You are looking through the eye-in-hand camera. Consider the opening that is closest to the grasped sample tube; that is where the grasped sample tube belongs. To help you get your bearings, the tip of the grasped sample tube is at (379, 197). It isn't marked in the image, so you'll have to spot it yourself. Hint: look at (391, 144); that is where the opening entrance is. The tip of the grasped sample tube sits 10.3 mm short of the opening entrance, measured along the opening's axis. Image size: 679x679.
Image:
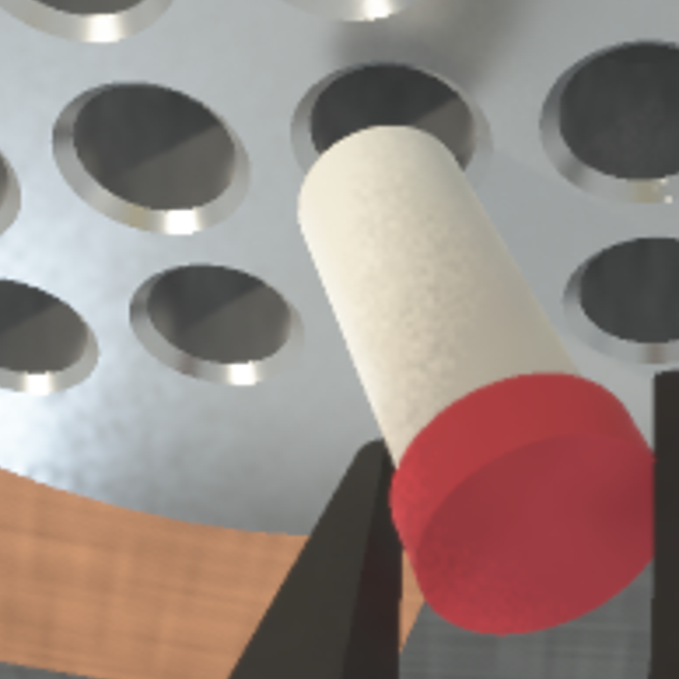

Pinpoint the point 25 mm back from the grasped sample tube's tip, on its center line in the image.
(441, 325)
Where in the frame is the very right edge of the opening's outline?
(474, 157)
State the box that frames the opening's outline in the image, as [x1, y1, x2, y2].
[307, 76, 475, 207]
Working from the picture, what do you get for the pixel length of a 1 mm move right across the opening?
8.6
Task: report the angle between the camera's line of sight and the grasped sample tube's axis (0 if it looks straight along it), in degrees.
34
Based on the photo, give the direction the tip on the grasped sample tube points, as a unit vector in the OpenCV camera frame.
[-0.29, -0.61, 0.74]
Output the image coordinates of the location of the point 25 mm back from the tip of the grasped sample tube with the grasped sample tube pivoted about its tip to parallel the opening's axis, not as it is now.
(355, 364)
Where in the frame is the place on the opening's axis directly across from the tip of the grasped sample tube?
(383, 204)
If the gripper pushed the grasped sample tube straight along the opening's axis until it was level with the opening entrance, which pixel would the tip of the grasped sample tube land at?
(388, 137)
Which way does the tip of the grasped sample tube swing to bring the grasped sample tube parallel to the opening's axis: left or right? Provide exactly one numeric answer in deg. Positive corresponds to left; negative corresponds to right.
-19
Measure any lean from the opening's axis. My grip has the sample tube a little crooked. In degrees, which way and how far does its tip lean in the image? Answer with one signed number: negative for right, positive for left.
19°
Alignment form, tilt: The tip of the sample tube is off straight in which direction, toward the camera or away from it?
The tip is off straight by 14° away from the camera.
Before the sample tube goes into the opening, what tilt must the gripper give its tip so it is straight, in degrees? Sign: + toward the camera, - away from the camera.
+14°
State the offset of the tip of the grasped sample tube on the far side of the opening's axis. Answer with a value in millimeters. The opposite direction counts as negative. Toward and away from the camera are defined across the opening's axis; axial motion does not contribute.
-1
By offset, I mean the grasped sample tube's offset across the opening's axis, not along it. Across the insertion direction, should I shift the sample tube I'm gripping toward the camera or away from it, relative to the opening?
I should shift it away from the camera.
